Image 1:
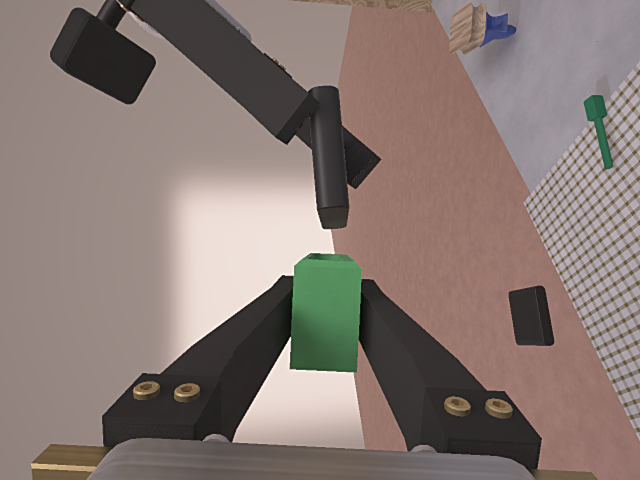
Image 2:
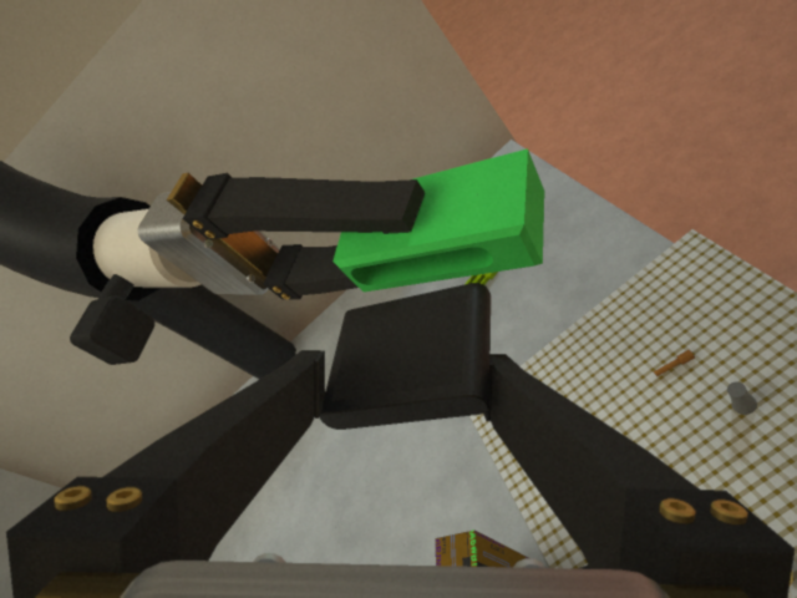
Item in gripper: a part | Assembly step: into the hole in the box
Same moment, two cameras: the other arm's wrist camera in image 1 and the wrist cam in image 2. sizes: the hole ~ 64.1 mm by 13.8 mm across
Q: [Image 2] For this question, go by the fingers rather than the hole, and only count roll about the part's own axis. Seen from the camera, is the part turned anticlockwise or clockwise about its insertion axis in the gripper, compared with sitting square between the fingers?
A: Anticlockwise

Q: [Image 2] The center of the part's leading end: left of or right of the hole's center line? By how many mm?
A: 1.3 mm right

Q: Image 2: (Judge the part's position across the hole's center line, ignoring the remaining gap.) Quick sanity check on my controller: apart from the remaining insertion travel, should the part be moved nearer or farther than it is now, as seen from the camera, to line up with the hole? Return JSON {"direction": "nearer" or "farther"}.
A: {"direction": "nearer"}

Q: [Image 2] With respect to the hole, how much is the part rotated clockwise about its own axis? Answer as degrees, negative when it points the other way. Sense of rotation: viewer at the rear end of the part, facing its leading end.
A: 1

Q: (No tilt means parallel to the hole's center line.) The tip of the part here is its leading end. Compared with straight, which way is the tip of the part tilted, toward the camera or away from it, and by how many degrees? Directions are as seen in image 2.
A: Away from the camera, 10°

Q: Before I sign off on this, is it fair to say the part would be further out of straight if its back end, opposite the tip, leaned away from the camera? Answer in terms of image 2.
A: No

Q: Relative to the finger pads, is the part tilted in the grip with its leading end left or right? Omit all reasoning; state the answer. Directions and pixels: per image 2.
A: right
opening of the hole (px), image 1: x=326, y=256
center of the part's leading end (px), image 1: x=333, y=220
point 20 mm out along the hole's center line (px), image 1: x=328, y=213
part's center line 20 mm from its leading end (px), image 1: x=330, y=177
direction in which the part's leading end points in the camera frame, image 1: [0.08, 0.99, -0.10]
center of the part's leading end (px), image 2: x=414, y=305
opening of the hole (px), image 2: x=417, y=267
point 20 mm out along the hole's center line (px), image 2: x=410, y=309
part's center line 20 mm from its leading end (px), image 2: x=408, y=346
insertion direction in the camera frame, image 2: [0.15, -0.85, 0.50]
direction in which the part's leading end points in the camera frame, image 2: [0.12, -0.76, 0.64]
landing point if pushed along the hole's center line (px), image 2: x=420, y=271
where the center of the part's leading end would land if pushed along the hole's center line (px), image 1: x=332, y=257
